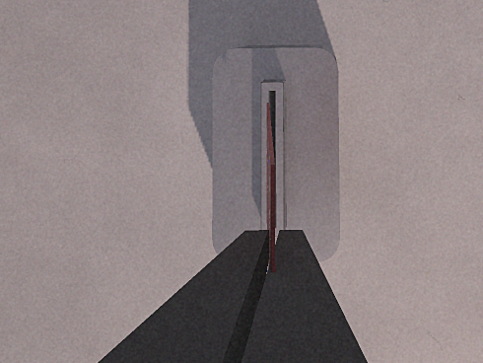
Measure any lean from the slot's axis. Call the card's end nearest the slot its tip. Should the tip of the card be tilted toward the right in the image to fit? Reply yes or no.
yes
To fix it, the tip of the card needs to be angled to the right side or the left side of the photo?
It needs to be angled to the right side.
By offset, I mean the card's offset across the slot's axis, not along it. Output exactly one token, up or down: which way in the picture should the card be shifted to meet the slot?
down
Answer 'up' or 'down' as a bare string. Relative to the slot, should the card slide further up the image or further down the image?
down
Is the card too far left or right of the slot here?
right
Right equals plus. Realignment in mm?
-2.1 mm
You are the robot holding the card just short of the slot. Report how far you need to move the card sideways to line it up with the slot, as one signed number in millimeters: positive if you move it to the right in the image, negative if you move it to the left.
-2.1 mm
